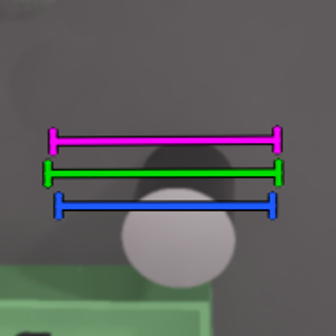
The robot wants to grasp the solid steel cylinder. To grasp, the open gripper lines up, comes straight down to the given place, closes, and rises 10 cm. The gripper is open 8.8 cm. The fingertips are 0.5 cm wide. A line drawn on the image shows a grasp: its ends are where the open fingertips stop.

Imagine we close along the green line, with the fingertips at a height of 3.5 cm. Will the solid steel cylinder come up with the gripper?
No
